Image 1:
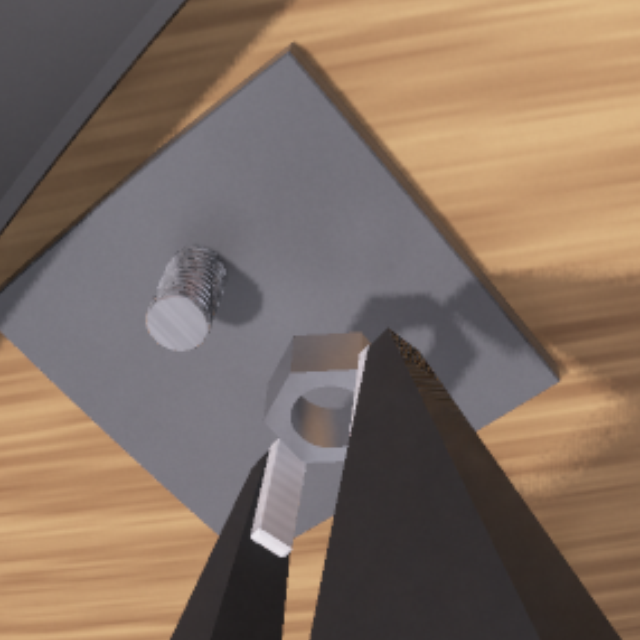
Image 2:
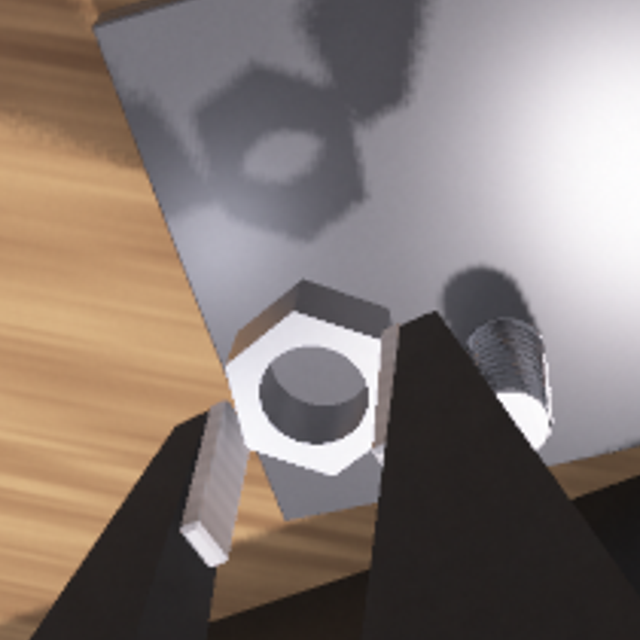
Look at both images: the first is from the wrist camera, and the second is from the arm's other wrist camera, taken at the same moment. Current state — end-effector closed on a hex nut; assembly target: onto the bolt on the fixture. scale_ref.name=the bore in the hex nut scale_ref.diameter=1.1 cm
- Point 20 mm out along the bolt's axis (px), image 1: [147, 402]
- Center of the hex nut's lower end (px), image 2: [322, 359]
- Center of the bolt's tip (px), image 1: [177, 324]
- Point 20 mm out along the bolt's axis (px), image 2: [514, 535]

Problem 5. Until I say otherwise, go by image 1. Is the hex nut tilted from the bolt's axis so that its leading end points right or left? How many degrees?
Left, 3.8 degrees

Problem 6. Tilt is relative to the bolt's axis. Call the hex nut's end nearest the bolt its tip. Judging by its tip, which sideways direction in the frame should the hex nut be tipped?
Right
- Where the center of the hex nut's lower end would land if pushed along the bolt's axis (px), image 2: [327, 324]
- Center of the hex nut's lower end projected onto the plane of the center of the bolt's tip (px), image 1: [336, 351]
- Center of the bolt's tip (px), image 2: [509, 426]
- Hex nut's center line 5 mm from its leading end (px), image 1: [331, 401]
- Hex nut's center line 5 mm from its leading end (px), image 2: [317, 380]
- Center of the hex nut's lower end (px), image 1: [332, 378]
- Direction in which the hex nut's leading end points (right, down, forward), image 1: [-0.05, -0.60, 0.80]
